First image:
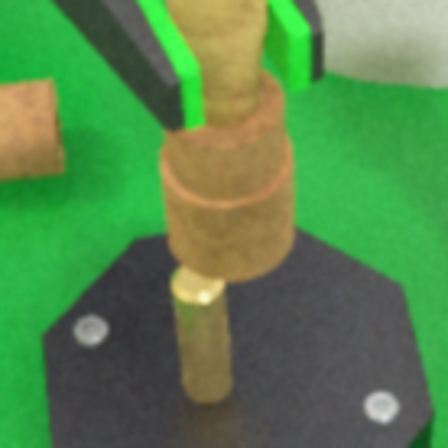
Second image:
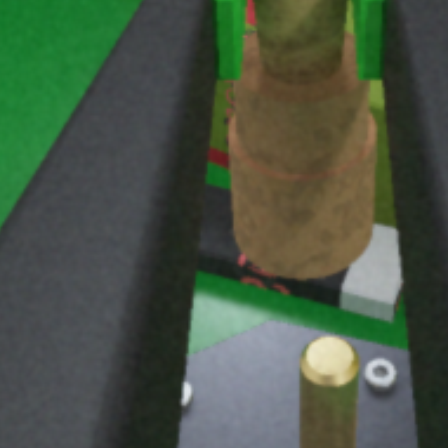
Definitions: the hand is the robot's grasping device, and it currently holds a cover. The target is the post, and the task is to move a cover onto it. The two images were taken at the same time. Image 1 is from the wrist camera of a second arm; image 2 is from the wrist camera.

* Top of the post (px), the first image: x=197, y=277
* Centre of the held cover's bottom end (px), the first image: x=231, y=233
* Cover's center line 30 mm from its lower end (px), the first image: x=220, y=71
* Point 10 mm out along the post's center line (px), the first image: x=192, y=233
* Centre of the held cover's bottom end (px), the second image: x=303, y=227
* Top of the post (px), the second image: x=329, y=355
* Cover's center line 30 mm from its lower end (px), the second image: x=300, y=17
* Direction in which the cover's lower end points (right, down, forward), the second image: [0.01, 0.85, 0.52]
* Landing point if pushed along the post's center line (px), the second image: x=303, y=316
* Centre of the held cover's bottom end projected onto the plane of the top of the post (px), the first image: x=236, y=301
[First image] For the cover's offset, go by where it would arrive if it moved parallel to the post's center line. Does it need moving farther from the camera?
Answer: Yes.
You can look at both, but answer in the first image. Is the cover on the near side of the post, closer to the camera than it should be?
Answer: Yes
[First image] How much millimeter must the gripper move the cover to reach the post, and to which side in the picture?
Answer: 5.1 mm to the left
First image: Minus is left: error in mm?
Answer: 5.1 mm
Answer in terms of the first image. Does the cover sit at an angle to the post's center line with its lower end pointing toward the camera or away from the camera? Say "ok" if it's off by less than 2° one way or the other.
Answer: ok
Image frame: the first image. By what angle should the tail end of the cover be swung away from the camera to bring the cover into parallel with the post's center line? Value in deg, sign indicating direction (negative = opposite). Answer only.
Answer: -1
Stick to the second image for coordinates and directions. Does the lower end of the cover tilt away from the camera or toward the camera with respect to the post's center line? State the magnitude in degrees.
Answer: Away, 1°
